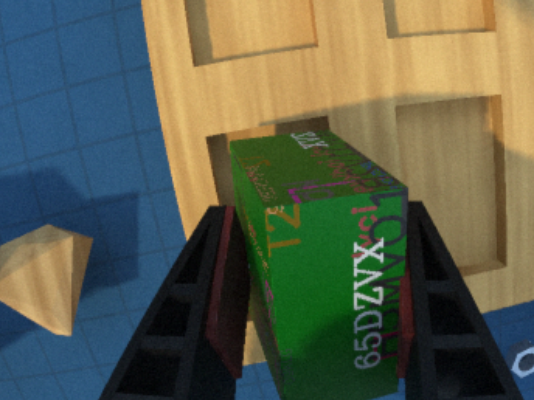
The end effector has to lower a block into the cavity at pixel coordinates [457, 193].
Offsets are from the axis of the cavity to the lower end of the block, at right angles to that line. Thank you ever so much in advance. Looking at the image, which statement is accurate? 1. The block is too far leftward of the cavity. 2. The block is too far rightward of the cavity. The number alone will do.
1
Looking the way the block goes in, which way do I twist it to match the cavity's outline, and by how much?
Counterclockwise, 5°
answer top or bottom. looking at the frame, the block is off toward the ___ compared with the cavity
bottom
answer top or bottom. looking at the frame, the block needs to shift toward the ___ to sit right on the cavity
top
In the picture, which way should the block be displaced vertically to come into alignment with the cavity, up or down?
Up
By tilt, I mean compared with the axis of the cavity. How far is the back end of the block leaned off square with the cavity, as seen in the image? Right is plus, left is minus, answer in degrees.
9°
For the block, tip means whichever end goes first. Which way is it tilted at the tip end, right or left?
left
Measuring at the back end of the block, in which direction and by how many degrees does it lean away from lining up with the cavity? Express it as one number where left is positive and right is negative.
-9°
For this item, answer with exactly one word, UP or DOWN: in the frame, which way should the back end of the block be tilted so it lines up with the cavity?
UP
